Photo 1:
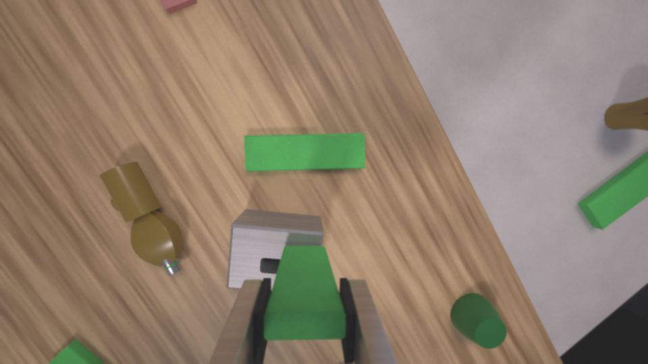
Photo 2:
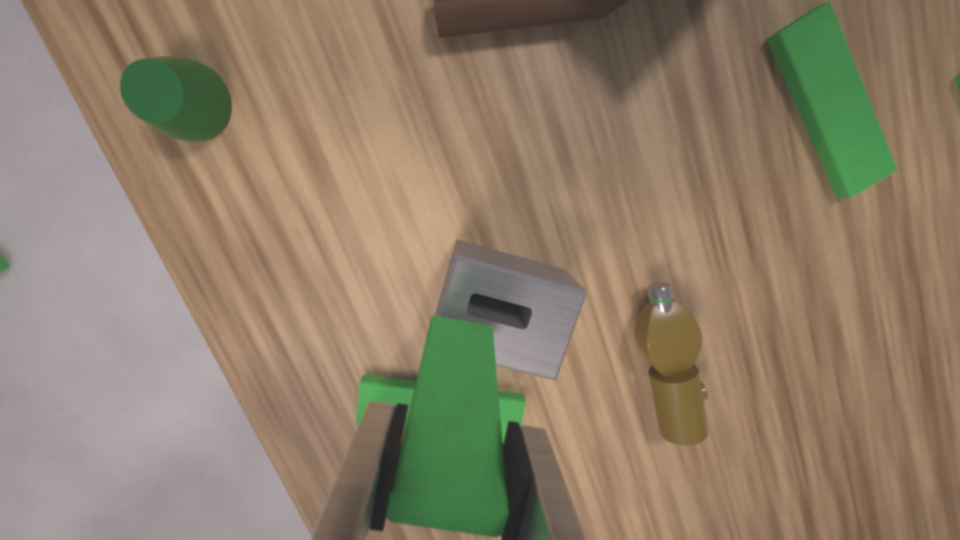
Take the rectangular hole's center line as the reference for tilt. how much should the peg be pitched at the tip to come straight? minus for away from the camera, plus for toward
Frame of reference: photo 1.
+6°
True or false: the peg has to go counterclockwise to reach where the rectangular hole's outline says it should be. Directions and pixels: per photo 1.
False.
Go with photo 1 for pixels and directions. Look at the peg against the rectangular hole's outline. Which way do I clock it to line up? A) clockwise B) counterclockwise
A
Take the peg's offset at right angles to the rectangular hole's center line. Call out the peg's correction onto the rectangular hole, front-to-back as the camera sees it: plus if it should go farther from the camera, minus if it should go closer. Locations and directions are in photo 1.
+8 mm
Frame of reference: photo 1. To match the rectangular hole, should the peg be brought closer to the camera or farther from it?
Farther
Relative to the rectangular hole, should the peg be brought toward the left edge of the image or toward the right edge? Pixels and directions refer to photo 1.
It should be brought toward the left edge.
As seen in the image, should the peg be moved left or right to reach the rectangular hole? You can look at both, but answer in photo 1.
Left
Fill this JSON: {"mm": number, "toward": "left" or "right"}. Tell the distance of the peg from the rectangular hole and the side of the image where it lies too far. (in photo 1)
{"mm": 9, "toward": "right"}
